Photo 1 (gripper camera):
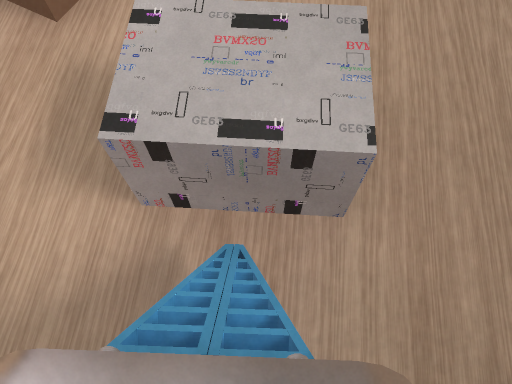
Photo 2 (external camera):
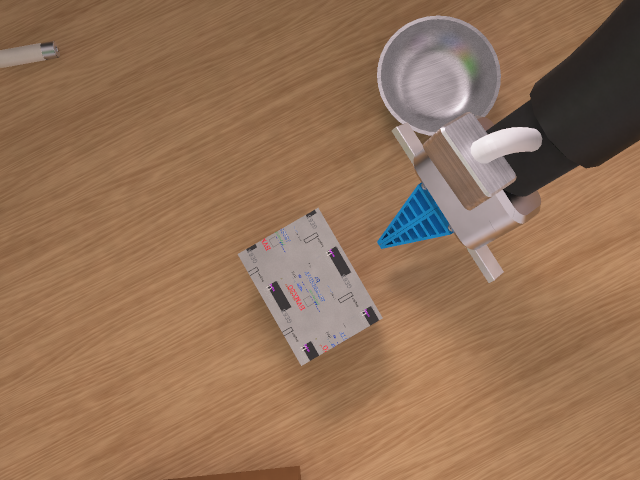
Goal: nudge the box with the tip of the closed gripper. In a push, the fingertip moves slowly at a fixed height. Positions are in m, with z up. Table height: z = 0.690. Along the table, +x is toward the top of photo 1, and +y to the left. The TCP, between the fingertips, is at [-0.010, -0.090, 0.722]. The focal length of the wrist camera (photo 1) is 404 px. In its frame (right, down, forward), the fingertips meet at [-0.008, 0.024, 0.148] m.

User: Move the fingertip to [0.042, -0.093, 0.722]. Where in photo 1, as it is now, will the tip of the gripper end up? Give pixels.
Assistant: [243, 139]

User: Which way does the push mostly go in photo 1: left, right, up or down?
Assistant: up

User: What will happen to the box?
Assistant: It slides along with almost no turn.

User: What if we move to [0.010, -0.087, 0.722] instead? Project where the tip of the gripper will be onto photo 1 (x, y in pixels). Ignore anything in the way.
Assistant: [228, 209]

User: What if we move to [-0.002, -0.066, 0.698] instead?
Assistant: [182, 255]
